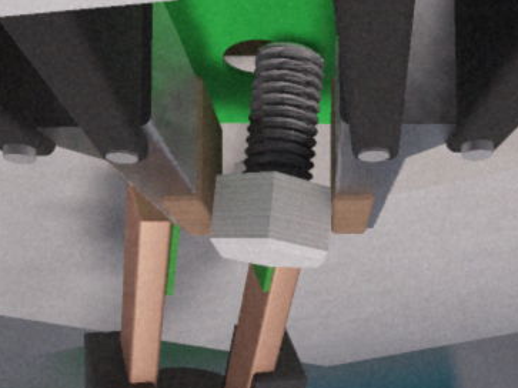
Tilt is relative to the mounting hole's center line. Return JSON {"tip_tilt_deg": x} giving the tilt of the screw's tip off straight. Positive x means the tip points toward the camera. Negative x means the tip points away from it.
{"tip_tilt_deg": 5}
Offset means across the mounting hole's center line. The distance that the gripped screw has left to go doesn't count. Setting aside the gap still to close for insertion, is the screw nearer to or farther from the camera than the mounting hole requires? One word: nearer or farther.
nearer
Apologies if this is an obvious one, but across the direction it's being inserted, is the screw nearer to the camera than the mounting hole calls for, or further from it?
nearer
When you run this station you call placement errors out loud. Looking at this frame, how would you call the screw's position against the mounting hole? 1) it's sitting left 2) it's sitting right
2
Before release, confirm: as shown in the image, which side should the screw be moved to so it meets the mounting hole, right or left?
Left
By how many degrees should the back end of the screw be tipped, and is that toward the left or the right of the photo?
8°, toward the right.
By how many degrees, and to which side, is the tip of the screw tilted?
8° to the right
